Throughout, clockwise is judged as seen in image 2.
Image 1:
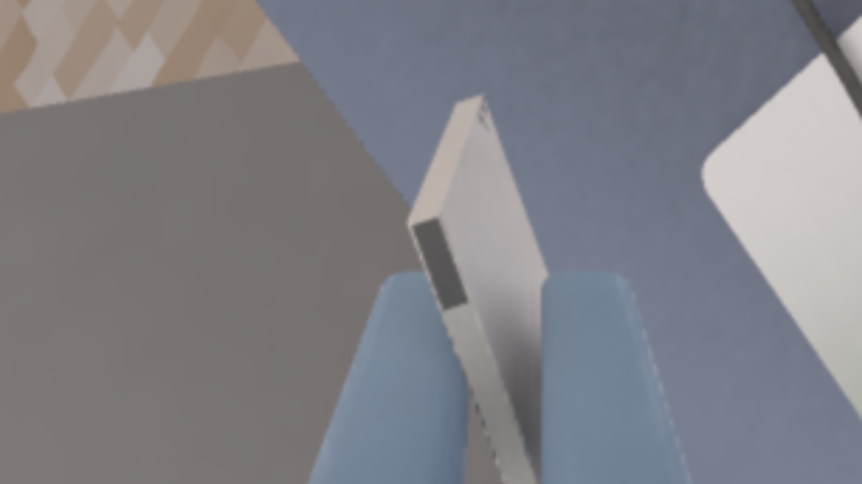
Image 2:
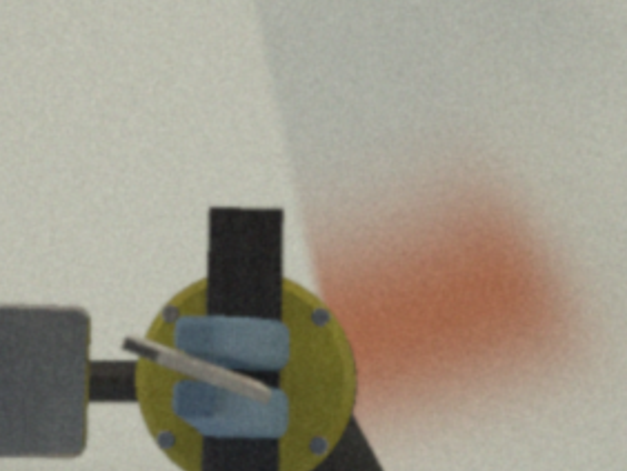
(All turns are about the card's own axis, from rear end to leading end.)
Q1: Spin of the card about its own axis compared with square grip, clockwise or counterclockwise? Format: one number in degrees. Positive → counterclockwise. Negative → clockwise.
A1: -19
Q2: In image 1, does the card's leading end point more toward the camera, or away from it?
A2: Away
